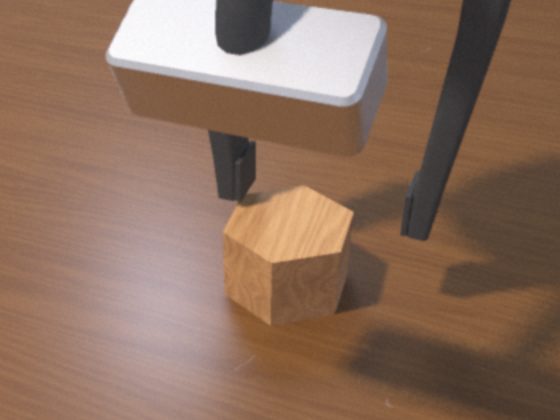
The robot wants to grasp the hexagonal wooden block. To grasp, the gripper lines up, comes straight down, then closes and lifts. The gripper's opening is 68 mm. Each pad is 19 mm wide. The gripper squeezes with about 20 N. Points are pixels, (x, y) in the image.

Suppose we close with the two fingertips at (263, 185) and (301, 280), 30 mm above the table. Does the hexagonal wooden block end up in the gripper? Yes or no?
Yes
